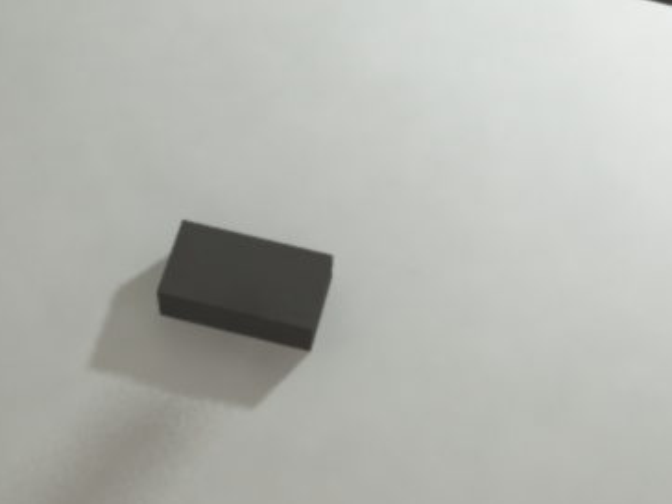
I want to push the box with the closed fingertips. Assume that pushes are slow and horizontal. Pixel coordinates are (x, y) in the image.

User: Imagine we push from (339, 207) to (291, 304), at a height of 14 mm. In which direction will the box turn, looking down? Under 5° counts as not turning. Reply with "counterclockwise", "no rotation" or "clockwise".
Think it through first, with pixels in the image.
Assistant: In the image, it goes mostly down.
The center of mass is at (246, 285).
The push's line passes right of the center of mass.
Pushing down, right of the center of mass, turns it clockwise.
Answer: clockwise
